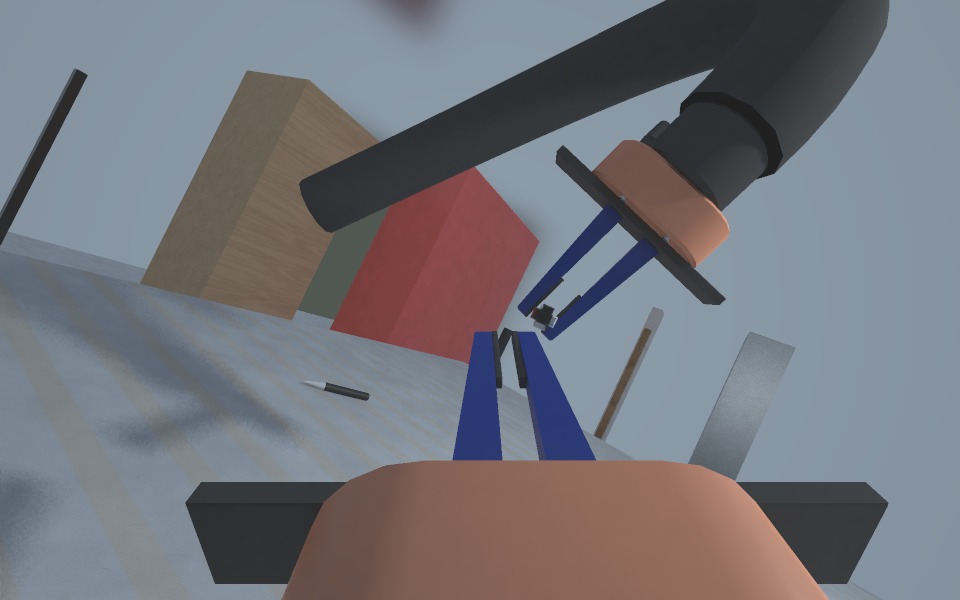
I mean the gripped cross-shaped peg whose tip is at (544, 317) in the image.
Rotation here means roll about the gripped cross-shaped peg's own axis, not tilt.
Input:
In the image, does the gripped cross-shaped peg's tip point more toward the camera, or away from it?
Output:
toward
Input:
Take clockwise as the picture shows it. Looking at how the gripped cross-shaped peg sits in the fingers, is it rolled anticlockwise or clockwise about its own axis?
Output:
anticlockwise
